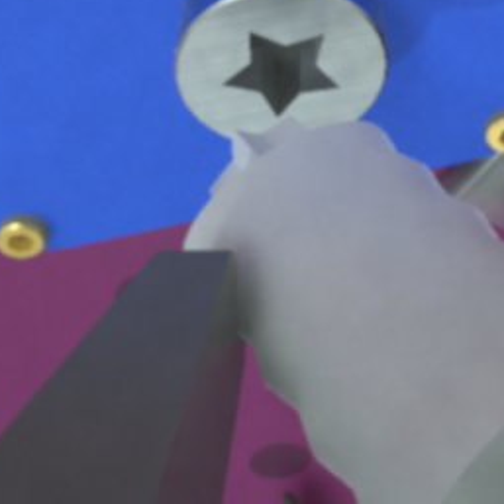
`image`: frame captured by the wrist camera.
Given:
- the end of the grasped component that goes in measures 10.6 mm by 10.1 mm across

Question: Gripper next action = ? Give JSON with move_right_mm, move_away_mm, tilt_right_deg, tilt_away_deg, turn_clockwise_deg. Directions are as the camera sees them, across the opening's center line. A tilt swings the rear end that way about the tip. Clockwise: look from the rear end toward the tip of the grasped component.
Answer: {"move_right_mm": 2.4, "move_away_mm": -0.6, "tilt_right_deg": -27, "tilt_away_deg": 16, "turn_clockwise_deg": -4}
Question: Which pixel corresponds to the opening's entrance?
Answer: [282, 71]
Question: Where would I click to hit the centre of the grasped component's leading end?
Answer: [257, 161]
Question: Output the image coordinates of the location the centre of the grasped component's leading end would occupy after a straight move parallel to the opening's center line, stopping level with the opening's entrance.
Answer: [260, 76]
